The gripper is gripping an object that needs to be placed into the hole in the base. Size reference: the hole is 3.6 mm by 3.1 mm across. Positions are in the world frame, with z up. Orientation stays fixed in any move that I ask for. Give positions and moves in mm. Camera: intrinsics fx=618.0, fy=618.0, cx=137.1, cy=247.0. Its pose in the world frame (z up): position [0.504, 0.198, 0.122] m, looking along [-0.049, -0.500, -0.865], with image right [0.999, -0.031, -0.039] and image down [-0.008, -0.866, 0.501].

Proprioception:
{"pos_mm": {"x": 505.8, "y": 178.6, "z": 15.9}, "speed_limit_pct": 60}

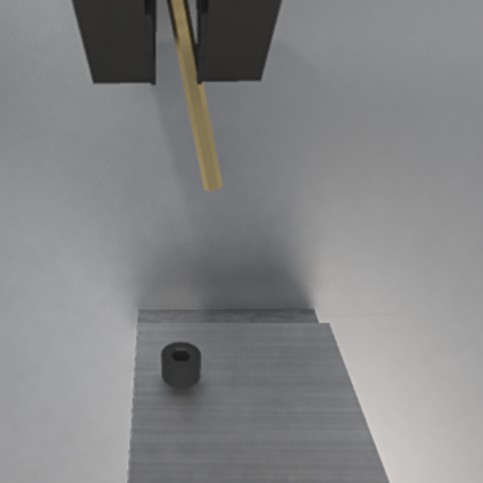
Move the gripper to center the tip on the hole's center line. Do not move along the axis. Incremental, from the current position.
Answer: {"x": -5.6, "y": 0.0, "z": 6.9}
